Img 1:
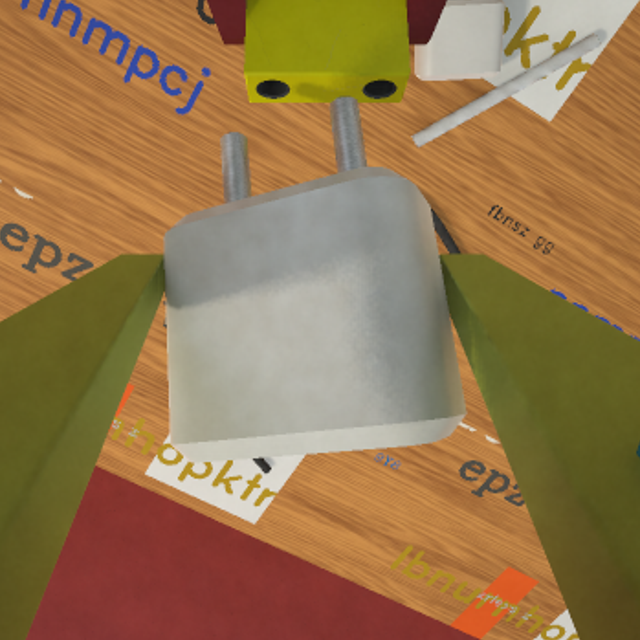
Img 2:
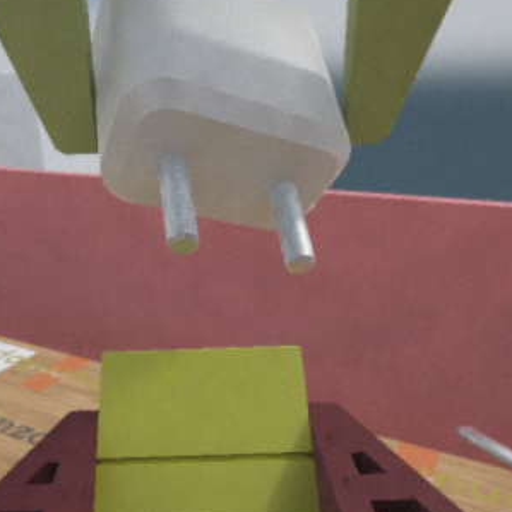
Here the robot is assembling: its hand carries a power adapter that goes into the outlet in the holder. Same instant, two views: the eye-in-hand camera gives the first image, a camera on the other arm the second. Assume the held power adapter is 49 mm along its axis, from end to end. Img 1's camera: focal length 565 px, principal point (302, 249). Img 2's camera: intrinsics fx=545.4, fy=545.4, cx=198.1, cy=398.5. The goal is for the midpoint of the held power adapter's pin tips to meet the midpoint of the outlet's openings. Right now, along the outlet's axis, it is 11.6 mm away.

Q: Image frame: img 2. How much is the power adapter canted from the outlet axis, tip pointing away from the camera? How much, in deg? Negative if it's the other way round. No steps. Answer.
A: +0.5

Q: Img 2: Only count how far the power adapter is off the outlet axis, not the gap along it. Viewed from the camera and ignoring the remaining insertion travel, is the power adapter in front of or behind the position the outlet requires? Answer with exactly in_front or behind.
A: in_front

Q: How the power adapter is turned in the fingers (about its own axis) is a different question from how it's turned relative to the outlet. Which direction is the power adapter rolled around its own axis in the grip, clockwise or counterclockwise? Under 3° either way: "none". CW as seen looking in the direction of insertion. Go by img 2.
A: Counterclockwise

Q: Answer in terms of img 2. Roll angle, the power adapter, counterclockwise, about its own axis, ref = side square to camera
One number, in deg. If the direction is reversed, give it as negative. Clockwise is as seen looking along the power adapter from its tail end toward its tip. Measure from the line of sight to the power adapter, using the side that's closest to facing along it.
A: +34.3

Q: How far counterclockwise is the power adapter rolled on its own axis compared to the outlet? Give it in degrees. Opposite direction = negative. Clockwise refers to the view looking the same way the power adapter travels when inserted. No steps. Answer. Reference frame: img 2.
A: +23.9

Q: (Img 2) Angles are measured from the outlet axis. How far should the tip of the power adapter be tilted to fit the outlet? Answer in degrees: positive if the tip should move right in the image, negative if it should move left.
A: -5.8°

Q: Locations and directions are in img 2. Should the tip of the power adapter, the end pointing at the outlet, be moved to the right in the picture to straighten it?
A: No
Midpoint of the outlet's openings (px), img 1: (326, 89)
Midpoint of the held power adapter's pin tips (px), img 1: (286, 120)
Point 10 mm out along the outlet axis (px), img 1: (326, 140)
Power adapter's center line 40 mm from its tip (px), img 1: (313, 381)
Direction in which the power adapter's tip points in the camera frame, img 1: [-0.10, -0.95, 0.28]
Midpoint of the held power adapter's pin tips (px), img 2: (245, 257)
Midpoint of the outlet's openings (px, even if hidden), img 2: (201, 362)
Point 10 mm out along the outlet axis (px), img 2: (199, 306)
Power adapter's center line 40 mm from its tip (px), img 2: (207, 69)
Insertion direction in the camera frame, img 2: [0.03, 0.92, -0.40]
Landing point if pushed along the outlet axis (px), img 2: (250, 327)
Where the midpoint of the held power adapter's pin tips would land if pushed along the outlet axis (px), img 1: (286, 55)

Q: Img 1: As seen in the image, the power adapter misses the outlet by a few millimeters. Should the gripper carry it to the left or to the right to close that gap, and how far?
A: To the right, 6.7 mm
